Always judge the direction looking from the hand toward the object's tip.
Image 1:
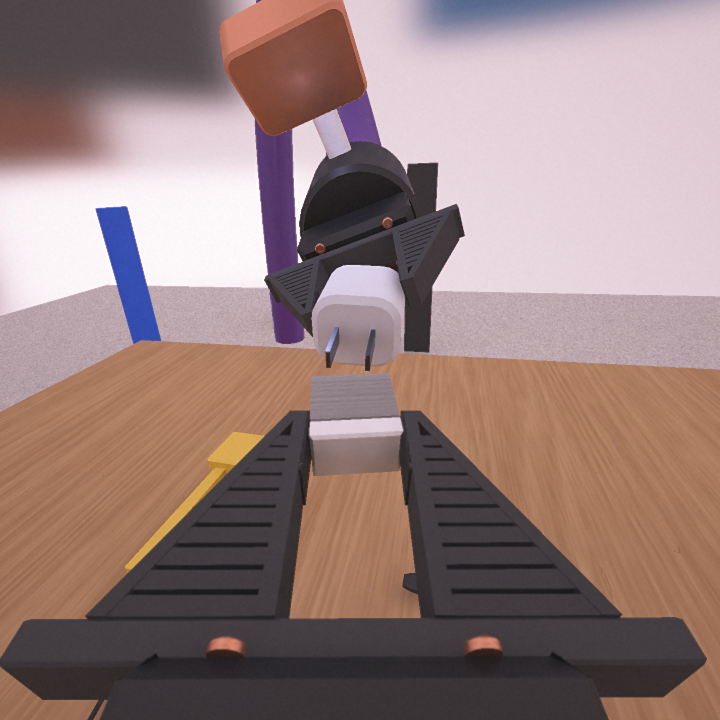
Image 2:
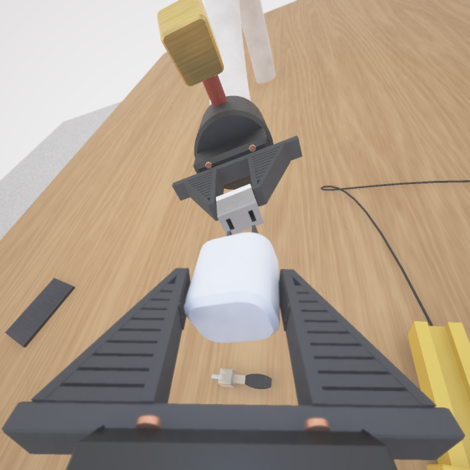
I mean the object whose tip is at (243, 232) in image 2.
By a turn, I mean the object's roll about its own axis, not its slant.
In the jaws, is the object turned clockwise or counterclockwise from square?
Counterclockwise
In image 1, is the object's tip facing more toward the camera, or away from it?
Toward
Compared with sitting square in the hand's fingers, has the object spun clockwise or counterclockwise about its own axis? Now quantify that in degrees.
21.2 degrees counterclockwise
